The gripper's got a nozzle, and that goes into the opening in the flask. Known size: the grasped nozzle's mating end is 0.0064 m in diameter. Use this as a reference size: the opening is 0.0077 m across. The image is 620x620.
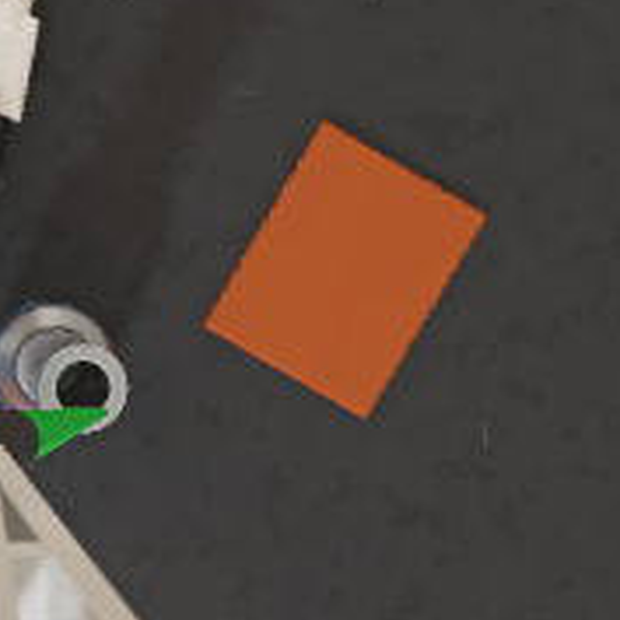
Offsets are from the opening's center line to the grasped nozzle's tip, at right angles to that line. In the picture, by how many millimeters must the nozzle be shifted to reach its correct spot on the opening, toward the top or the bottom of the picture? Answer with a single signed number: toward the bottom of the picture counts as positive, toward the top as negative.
-1.2 mm

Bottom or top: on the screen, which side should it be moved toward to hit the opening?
top

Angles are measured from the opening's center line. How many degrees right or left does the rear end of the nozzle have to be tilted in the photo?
18° right.

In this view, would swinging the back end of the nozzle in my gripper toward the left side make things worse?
Yes
